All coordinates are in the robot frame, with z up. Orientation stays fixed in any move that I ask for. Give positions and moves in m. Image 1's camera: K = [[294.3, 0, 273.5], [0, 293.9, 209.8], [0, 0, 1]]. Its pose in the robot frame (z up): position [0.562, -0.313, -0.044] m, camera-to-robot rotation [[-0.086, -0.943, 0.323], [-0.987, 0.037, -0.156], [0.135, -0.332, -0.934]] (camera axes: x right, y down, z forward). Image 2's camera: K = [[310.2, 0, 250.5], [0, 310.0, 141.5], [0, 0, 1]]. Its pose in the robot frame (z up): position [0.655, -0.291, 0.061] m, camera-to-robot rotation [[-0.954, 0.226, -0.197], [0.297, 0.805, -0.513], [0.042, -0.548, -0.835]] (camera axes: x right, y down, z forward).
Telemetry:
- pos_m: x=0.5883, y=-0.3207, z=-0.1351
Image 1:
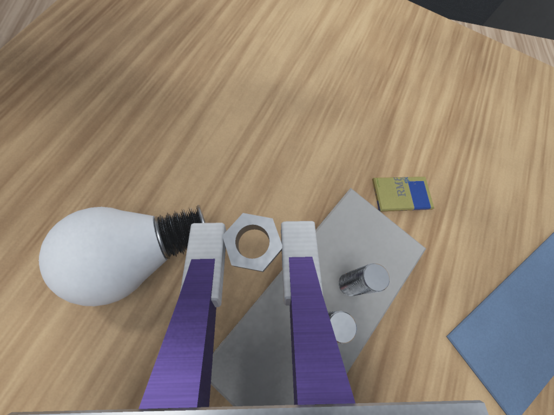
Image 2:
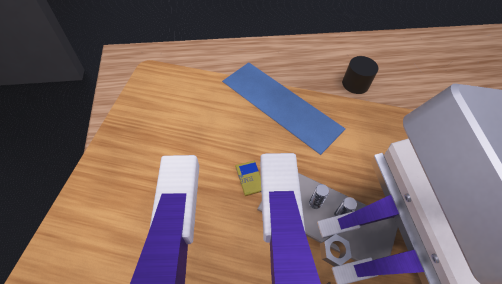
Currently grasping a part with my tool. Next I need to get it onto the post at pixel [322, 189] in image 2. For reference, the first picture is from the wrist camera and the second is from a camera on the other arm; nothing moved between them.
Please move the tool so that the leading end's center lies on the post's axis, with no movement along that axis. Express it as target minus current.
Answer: x=-0.0130, y=-0.0416, z=0.0000
